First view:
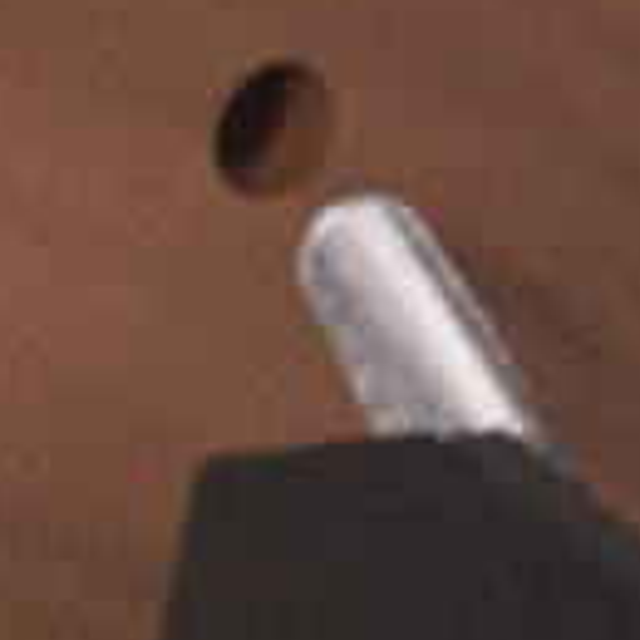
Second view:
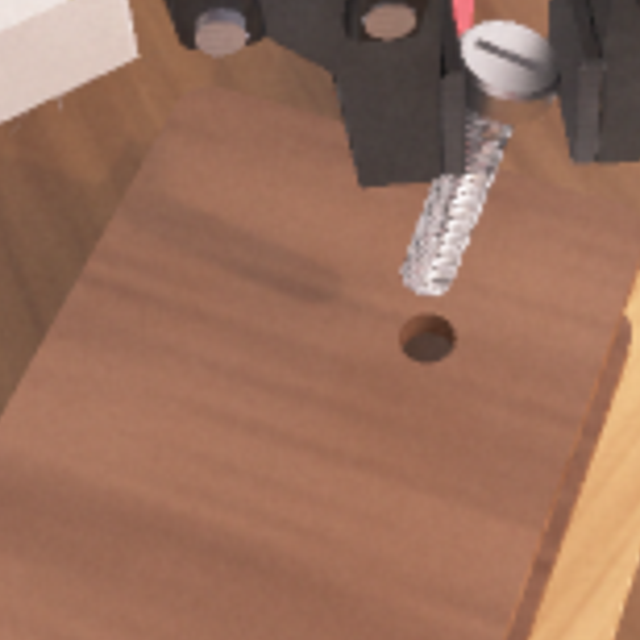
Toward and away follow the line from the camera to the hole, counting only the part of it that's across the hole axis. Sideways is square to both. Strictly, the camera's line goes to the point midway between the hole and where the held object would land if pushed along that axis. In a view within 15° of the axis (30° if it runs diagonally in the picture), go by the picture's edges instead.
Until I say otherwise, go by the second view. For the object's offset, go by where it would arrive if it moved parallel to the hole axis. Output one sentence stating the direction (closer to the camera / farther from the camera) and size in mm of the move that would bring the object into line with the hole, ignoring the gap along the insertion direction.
Move it 2.7 mm closer to the camera.

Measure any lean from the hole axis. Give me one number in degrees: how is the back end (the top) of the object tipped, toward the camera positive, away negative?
-7°

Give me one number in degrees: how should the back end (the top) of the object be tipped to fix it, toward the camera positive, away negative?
+7°

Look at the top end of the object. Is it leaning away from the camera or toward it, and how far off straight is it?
Away from the camera, 7 degrees

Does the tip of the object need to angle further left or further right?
Further right

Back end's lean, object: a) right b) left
a

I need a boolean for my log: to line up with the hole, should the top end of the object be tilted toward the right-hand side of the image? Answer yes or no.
no
